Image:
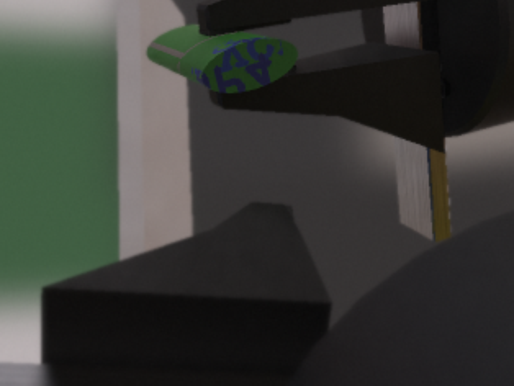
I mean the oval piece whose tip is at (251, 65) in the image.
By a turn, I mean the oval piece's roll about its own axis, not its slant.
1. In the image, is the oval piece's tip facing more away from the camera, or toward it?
Toward
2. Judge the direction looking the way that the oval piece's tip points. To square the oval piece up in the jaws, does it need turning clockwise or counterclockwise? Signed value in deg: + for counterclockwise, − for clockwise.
5.8
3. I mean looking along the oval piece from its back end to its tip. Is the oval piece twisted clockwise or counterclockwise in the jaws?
Clockwise
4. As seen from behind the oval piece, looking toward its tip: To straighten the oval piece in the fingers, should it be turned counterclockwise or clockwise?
Counterclockwise
